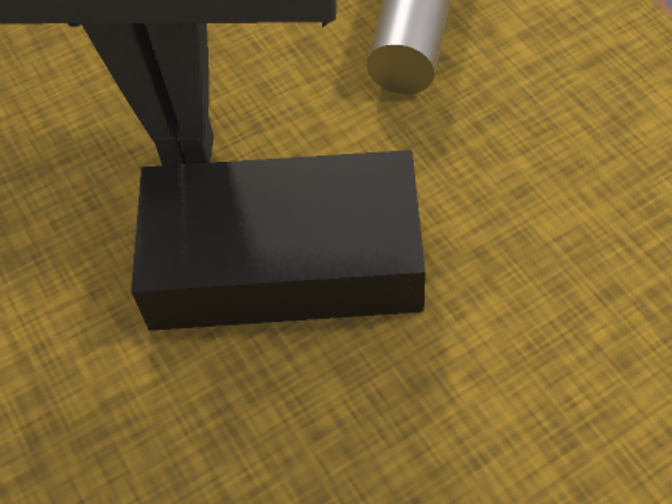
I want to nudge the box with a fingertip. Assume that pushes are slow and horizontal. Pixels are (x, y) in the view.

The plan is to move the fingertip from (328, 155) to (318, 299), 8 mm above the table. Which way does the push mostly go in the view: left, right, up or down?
down

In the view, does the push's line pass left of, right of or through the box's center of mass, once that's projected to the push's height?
Right of it

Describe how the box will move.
It slides, and turns clockwise by about 45° (seen from above).
